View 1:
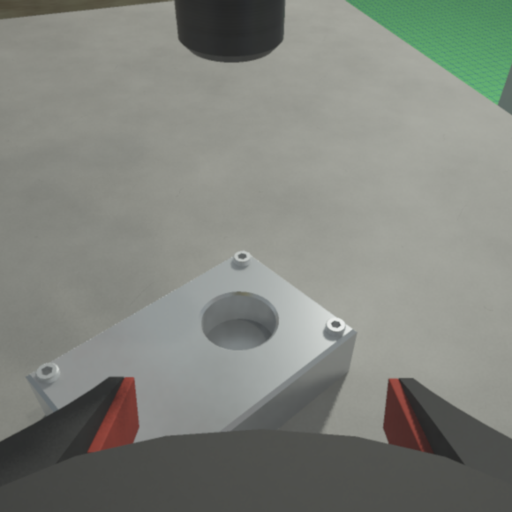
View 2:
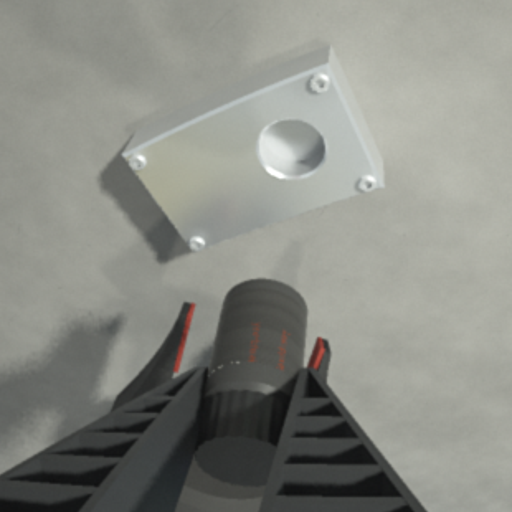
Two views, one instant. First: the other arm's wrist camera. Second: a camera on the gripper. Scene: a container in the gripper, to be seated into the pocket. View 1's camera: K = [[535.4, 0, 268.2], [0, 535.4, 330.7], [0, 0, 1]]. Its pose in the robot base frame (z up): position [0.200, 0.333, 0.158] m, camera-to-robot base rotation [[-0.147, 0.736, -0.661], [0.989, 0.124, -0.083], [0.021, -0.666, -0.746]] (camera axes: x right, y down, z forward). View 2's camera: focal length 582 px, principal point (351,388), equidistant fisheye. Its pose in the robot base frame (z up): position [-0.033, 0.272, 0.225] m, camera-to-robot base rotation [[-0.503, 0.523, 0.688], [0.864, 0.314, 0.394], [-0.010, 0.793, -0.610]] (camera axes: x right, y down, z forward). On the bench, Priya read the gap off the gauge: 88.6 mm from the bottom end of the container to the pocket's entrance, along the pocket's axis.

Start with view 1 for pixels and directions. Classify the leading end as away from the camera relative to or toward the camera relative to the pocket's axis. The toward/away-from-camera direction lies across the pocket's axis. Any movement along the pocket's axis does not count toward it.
Away
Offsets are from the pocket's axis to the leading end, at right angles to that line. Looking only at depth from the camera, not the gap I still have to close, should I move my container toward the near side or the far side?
Toward the near side.
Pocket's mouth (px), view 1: (238,319)
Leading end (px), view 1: (231,45)
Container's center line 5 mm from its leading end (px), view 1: (230,20)
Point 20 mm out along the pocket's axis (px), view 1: (237,276)
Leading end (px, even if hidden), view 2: (265,305)
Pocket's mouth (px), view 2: (291,149)
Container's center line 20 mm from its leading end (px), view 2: (257,360)
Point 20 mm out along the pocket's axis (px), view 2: (286,176)
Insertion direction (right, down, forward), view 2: [0.01, -0.79, 0.61]
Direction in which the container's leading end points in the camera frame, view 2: [0.01, -0.79, 0.61]
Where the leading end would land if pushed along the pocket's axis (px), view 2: (293,147)
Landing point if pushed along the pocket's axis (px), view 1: (239,317)
